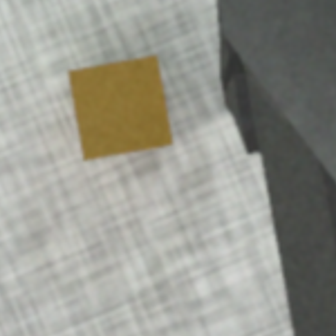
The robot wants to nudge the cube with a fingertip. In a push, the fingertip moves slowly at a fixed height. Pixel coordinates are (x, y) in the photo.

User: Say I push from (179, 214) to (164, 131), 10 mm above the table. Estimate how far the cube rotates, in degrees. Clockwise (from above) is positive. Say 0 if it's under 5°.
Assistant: -22
